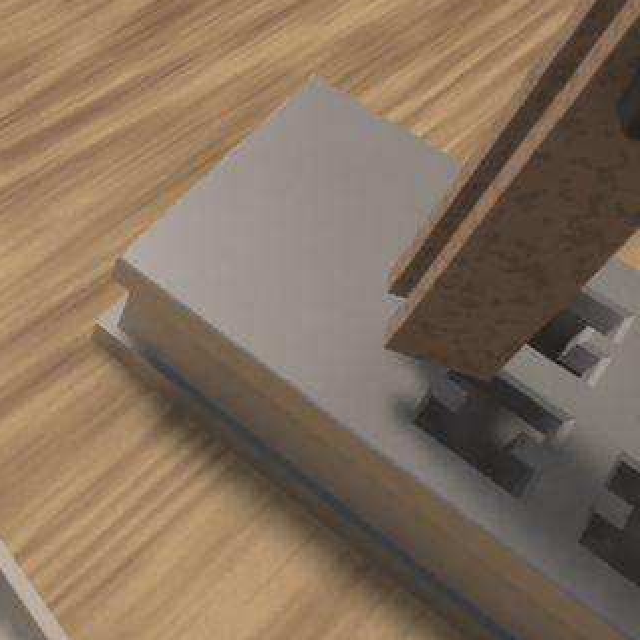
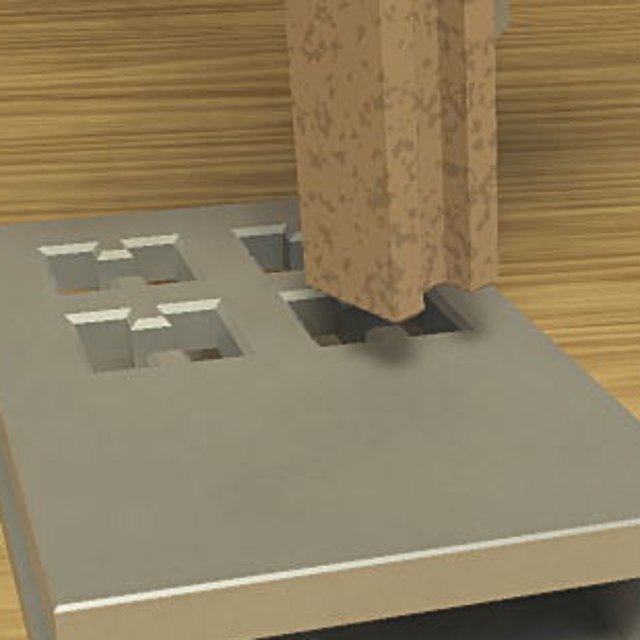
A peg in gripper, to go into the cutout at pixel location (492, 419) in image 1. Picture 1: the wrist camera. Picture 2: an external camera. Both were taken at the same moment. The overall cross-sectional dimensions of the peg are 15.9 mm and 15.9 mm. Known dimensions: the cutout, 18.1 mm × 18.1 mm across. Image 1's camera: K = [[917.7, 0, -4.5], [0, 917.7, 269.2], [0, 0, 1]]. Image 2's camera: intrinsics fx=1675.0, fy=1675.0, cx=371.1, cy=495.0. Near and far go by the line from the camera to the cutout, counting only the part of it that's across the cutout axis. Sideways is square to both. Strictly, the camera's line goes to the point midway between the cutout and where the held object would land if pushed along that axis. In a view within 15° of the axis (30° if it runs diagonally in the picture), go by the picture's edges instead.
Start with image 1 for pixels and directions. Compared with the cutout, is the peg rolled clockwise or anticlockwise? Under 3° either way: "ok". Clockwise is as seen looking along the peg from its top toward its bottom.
anticlockwise
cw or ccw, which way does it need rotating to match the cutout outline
cw
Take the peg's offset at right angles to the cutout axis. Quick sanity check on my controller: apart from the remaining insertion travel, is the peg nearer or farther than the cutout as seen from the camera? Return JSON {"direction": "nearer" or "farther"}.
{"direction": "nearer"}
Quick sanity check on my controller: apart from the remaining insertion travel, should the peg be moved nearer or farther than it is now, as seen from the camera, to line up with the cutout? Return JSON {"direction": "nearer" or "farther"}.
{"direction": "farther"}
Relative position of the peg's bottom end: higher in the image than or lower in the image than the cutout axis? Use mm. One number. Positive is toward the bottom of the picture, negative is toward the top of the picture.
-15
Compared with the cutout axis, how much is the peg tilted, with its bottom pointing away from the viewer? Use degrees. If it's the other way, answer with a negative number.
-3
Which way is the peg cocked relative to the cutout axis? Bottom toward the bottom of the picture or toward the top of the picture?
down
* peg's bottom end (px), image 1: (434, 328)
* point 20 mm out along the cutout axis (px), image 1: (566, 357)
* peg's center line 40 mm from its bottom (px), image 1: (587, 141)
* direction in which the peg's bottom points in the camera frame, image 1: [-0.10, 0.62, 0.78]
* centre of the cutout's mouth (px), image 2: (373, 310)
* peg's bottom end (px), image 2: (401, 287)
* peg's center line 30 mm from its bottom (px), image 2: (389, 28)
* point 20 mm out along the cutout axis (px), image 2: (373, 155)
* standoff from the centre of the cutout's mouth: 8 mm
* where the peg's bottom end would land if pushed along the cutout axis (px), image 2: (401, 355)
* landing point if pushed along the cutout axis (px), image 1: (410, 354)
